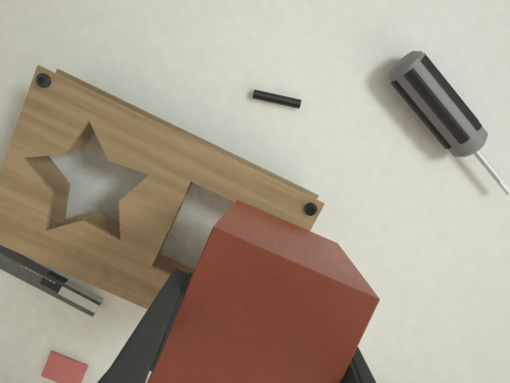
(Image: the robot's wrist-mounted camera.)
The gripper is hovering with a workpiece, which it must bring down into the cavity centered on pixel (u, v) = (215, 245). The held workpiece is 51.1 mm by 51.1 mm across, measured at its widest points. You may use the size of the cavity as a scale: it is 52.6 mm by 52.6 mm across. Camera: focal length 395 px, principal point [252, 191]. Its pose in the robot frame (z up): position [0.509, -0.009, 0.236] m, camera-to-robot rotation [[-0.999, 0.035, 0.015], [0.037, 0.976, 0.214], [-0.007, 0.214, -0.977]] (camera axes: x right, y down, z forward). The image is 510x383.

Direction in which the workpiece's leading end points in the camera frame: [0.06, -0.08, 1.00]
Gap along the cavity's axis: 24.6 mm
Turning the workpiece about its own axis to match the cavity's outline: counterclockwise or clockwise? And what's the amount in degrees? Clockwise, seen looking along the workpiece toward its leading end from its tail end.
3° clockwise
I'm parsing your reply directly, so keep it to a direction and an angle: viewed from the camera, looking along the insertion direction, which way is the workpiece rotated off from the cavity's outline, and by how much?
counterclockwise 3°
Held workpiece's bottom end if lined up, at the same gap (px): [210, 263]
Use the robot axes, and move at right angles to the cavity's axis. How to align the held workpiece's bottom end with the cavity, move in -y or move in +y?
-y
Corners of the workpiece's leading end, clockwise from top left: [237, 199], [337, 243], [293, 338], [196, 296]
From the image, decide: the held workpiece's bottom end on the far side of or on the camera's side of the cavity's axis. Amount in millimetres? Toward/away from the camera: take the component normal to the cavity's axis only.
0.2 mm to the far side
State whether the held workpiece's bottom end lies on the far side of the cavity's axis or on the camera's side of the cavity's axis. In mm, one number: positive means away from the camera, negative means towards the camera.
0.2
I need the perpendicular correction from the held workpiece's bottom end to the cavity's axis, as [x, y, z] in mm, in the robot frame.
[26.3, -4.0, 0.0]
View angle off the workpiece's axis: 16°
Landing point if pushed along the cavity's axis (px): [264, 251]
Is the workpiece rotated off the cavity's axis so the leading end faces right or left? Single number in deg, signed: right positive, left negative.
4
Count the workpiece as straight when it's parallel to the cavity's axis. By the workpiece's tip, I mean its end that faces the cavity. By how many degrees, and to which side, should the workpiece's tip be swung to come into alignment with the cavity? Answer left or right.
4 degrees, left
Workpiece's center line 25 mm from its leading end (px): [264, 286]
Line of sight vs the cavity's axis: 21°
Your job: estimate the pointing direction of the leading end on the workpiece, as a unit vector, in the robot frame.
[-0.04, 0.14, -0.99]
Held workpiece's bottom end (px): [266, 269]
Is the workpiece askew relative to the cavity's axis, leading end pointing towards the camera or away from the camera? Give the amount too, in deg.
7° away
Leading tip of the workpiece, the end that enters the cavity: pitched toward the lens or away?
Away
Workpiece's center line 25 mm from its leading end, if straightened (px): [267, 294]
